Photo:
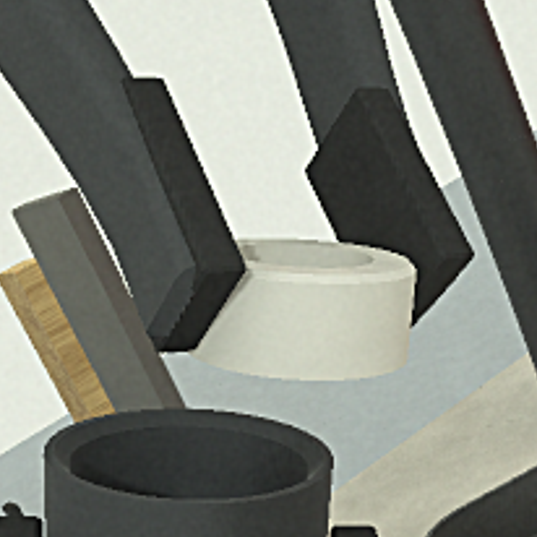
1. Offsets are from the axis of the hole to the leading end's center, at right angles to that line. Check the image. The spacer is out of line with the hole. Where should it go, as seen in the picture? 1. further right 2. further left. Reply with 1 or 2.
2
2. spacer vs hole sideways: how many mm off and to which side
15.5 mm, right
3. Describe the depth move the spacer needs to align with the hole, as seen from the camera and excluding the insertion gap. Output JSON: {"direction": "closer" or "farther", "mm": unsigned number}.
{"direction": "closer", "mm": 16.1}
